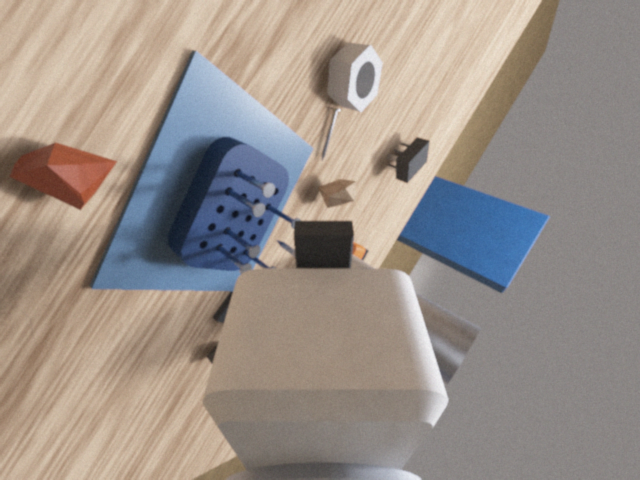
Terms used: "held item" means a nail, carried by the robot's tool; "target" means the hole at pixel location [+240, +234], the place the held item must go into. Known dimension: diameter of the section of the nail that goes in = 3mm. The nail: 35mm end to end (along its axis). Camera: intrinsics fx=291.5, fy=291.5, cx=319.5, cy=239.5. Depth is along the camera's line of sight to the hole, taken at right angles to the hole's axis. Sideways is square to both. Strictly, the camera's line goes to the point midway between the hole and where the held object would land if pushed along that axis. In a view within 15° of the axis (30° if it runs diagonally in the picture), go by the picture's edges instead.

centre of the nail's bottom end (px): (276, 240)
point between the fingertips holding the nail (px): (321, 264)
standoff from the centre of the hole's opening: 25 mm
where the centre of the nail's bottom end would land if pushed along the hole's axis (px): (245, 219)
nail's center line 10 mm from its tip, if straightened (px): (290, 249)
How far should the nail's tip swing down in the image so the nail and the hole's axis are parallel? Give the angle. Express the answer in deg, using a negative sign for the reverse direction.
1
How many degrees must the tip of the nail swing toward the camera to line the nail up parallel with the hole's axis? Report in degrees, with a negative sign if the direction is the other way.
-2
